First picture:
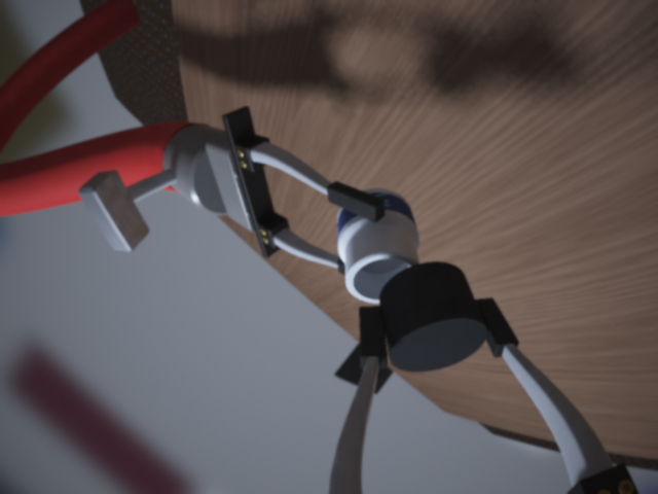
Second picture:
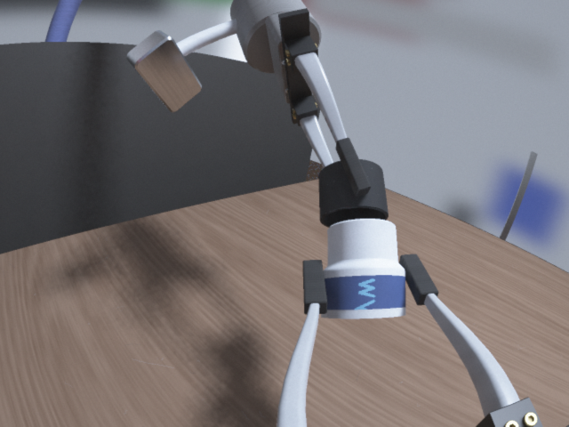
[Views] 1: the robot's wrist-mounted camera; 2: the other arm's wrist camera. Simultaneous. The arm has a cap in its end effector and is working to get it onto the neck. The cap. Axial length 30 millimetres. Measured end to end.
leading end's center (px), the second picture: (354, 219)
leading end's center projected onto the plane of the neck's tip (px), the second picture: (354, 236)
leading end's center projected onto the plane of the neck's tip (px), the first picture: (419, 276)
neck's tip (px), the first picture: (384, 280)
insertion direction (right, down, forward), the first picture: [0.00, -0.69, 0.73]

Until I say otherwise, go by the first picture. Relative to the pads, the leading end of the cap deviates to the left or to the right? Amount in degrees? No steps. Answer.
left, 4 degrees
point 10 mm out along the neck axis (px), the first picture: (386, 297)
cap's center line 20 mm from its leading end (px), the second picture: (352, 189)

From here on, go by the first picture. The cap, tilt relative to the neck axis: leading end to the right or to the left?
left

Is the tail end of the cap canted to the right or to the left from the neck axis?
right
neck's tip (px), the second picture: (361, 228)
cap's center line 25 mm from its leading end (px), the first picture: (436, 338)
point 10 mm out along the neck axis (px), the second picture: (360, 210)
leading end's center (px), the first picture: (423, 293)
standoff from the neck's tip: 10.2 mm

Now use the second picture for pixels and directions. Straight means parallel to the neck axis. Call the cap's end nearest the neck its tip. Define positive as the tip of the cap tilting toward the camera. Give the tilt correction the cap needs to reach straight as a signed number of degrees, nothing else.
-3

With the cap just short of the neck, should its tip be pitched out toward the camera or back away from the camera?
Back away from the camera
